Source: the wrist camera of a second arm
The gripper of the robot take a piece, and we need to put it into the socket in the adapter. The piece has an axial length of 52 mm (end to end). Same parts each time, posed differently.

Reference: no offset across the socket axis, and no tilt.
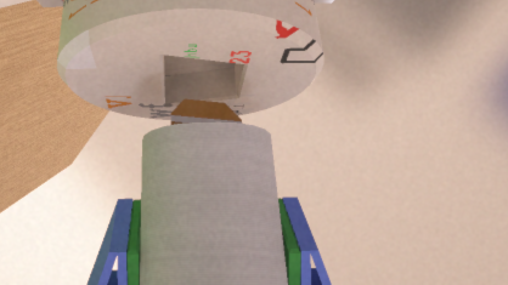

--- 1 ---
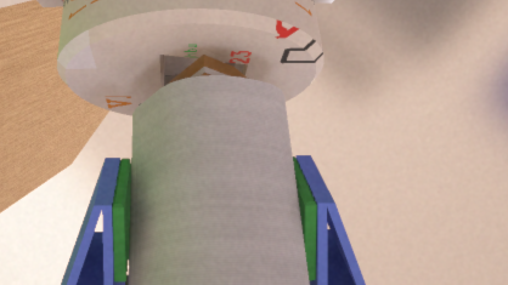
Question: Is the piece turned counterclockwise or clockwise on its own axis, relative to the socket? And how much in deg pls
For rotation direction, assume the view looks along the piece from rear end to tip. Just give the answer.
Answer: 26.1 degrees clockwise

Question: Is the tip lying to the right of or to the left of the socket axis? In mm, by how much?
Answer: 0.5 mm right

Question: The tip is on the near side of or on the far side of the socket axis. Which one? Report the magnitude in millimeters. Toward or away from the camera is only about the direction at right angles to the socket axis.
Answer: 7.3 mm to the near side

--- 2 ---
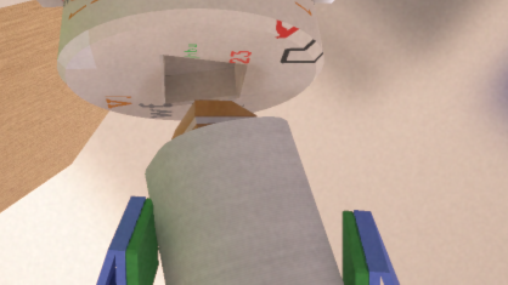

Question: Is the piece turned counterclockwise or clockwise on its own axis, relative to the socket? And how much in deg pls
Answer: 14.7 degrees clockwise

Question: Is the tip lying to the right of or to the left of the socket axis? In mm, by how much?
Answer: 0.2 mm right

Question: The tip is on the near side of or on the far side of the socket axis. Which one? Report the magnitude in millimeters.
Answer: 6.4 mm to the near side

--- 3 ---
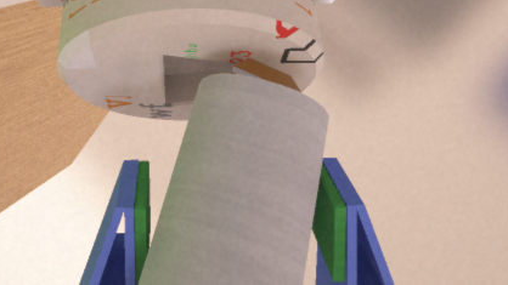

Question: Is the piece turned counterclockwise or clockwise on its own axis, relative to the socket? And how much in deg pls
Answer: 0.0 degrees

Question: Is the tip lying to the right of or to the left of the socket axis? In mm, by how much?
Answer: 14.8 mm right

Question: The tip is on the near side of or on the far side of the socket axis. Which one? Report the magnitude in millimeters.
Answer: 4.4 mm to the near side

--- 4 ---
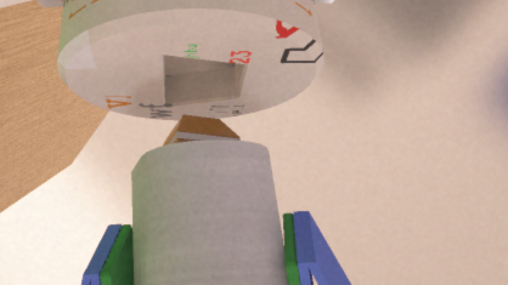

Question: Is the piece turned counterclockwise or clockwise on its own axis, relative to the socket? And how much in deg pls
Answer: 13.1 degrees clockwise

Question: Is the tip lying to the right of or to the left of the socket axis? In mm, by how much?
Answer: 2.4 mm left

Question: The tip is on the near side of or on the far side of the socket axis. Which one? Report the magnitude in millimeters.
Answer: 1.3 mm to the far side

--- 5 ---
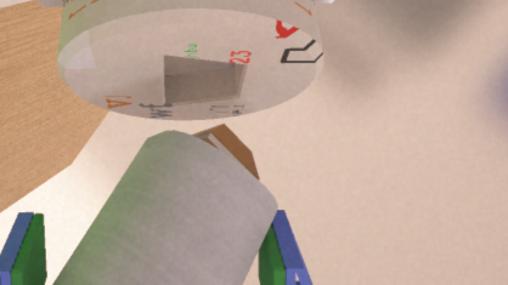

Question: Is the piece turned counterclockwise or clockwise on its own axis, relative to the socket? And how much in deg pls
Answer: 22.8 degrees clockwise

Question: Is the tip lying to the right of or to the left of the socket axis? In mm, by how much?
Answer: 4.4 mm right

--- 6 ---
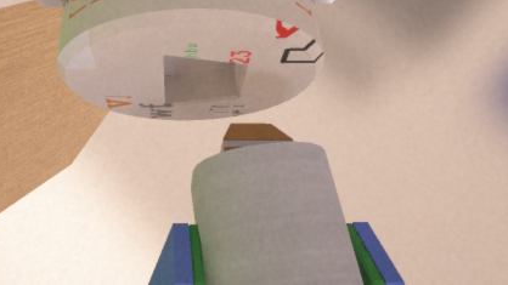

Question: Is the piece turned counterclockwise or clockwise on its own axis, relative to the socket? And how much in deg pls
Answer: 1.3 degrees clockwise

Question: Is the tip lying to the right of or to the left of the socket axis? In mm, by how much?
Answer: 9.5 mm right

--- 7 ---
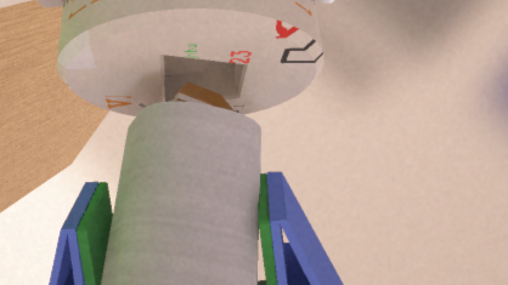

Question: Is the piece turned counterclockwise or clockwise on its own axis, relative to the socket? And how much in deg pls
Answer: 16.7 degrees clockwise

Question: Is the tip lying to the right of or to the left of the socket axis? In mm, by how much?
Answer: 1.9 mm left

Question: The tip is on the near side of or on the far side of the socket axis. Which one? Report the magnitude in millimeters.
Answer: 3.0 mm to the far side
